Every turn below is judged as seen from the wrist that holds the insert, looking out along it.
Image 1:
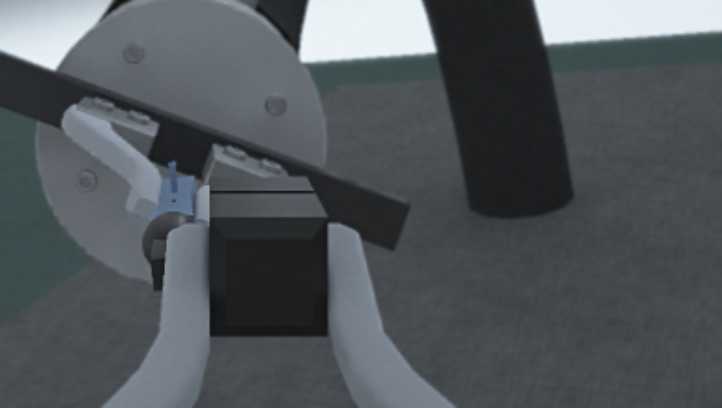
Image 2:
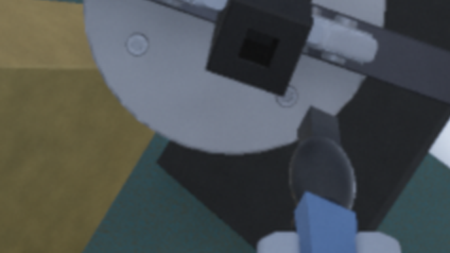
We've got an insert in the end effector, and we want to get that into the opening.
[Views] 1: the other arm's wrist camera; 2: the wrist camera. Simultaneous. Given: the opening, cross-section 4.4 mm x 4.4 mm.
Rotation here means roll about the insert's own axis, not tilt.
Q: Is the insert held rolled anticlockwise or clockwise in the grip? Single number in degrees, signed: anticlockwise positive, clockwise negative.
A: -26.4

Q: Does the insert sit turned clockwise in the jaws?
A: Yes
